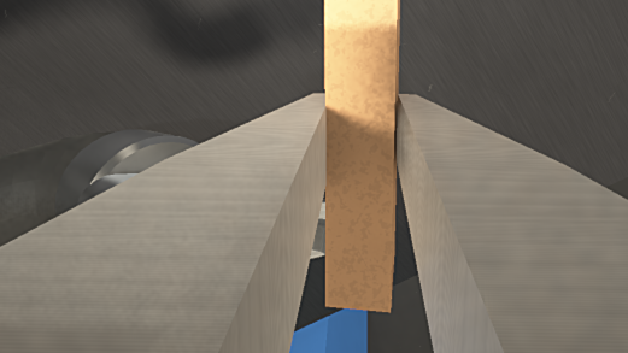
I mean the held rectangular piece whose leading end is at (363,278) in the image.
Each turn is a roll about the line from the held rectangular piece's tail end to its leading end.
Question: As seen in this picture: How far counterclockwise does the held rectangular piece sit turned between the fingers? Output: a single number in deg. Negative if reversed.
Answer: -6
